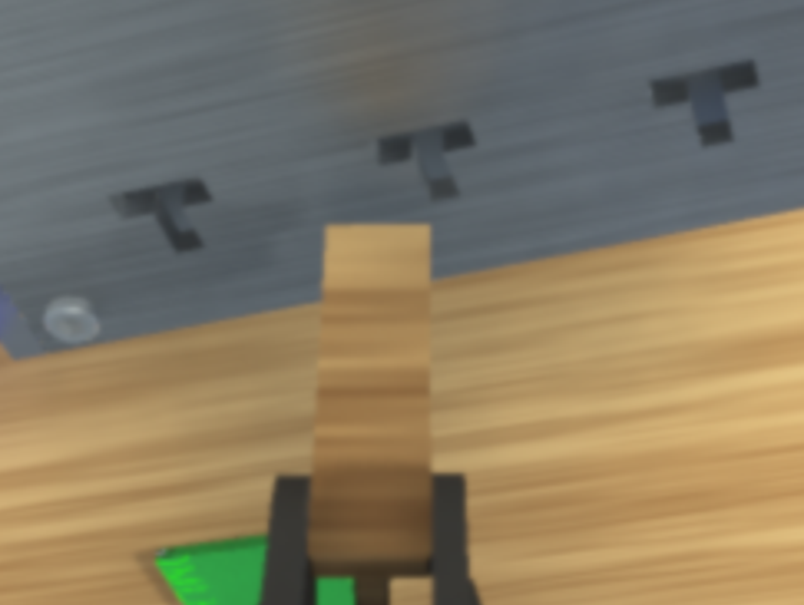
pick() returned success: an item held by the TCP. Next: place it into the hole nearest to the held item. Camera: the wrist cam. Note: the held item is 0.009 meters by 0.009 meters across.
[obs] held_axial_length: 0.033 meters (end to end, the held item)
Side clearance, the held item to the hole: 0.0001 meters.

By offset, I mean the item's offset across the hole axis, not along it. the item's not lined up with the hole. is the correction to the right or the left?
to the right

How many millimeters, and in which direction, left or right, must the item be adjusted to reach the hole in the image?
4.6 mm, right

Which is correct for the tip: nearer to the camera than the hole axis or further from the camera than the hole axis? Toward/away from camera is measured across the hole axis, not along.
Further

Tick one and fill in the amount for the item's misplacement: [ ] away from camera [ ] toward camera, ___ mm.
Away from camera, 4.7 mm

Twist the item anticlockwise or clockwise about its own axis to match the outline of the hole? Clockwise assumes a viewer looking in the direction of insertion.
Anticlockwise

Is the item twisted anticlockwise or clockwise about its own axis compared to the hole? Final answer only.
Clockwise
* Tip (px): (379, 256)
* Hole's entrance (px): (431, 165)
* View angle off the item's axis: 49°
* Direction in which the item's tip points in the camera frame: [0.01, -0.67, 0.74]
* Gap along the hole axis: 6.9 mm
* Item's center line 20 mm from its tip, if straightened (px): (374, 445)
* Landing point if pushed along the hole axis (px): (380, 200)
